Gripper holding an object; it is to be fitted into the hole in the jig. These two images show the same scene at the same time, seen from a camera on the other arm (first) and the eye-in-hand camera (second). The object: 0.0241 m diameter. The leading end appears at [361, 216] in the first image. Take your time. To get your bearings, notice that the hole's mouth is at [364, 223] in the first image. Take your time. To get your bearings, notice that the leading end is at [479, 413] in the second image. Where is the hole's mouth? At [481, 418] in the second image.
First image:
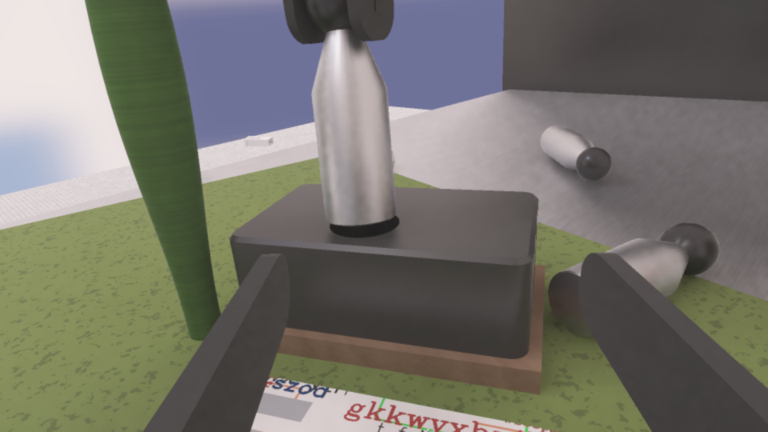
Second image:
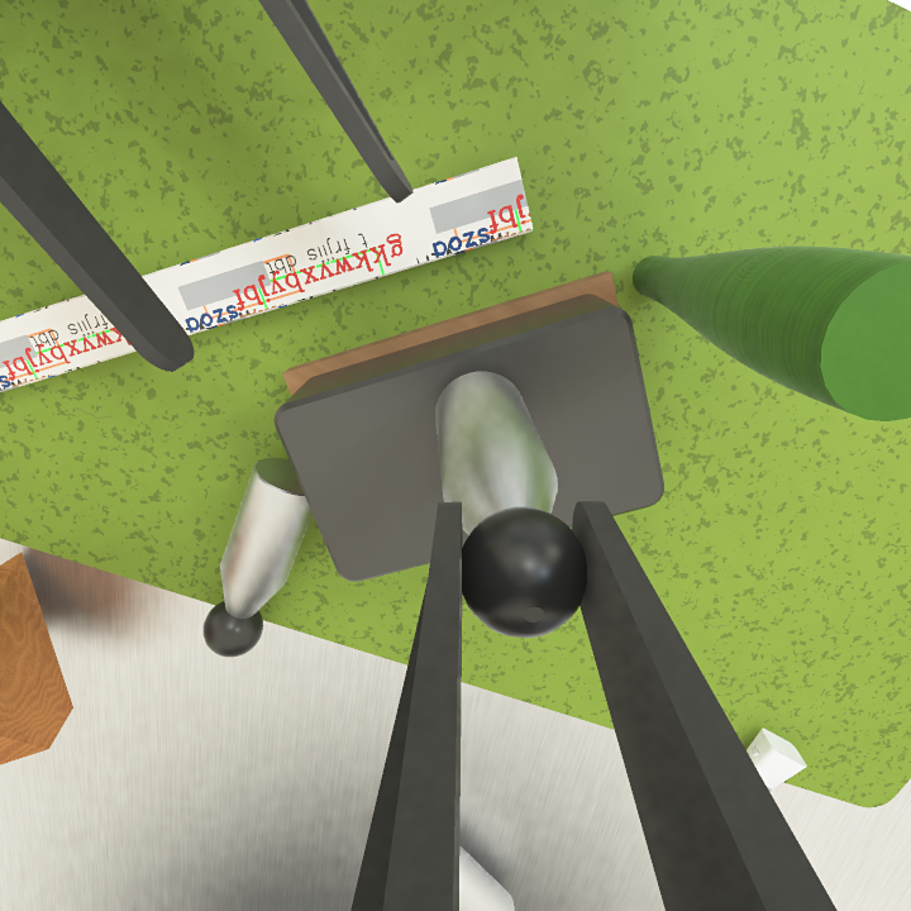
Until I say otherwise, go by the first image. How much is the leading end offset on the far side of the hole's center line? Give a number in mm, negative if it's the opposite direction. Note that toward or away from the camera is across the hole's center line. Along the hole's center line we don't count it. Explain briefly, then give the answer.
The first image: leading end at [361, 216], hole at [364, 223]
The second image: leading end at [479, 413], hole at [481, 418]
Let g be the gap along the axis, d the offset away from the first image's camera, and s the offset to the right in the first image
s ≈ -1.0 mm
In the first image it looks 2.2 mm out along the axis: 0.92 g + 0.38 d = 2.2
In the second image it looks -1.3 mm out along the axis: 0.3 g + 0.79 d + 0.53 s = -1.3
Solving: g = 3.3 mm, d = -2.2 mm
Answer: -2.2
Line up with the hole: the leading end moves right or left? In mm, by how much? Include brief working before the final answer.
Leading end at [361, 216], hole at [364, 223]
Gap along the axis ≈ 3.3 mm
Pushed straight in, it lands at [361, 225]
Its miss has a component of 2.9 px left
Scale that way ≈ 2.91 px/mm
Offset = 2.9 / 2.91 = 1.0 mm
Answer: 1.0 mm right
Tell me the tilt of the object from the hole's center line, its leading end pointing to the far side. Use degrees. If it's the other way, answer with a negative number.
-8
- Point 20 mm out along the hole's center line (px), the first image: [359, 167]
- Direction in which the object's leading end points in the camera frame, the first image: [0.08, 0.97, 0.24]
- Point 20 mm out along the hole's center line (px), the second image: [483, 442]
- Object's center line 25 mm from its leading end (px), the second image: [490, 454]
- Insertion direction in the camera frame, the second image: [0.02, -0.36, 0.93]
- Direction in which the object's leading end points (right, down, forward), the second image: [-0.07, -0.45, 0.89]
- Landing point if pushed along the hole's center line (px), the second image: [479, 409]
